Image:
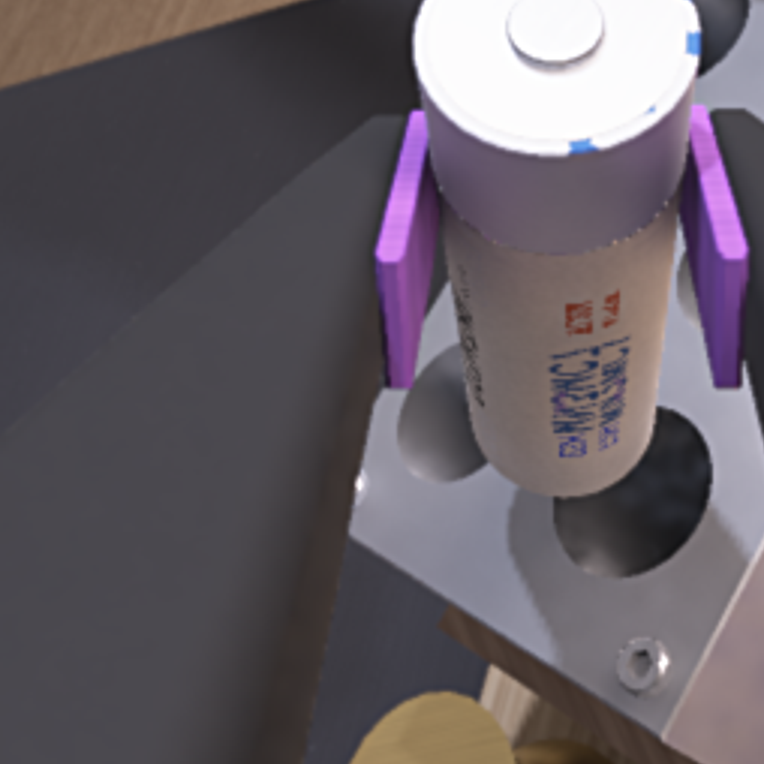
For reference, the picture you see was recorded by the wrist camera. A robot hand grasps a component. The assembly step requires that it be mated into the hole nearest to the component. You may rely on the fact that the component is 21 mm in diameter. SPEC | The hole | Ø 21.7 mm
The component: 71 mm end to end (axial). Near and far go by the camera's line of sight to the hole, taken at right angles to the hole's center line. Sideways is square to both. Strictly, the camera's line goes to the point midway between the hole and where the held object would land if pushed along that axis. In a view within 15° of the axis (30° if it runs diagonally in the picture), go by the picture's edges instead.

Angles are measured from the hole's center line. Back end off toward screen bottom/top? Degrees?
Toward screen top, 18°
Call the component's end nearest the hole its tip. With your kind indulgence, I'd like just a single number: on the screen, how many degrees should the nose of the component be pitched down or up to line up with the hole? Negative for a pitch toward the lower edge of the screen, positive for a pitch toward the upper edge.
+18°
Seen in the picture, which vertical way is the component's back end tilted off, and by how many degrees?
Up, 18°
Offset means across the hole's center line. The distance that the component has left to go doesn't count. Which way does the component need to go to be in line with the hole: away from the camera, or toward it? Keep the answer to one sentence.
It needs to go toward the camera.
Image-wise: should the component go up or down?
Down
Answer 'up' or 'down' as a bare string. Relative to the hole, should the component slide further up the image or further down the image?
down
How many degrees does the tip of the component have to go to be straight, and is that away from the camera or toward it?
28°, toward the camera
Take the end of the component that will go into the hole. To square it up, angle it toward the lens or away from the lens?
Toward the lens
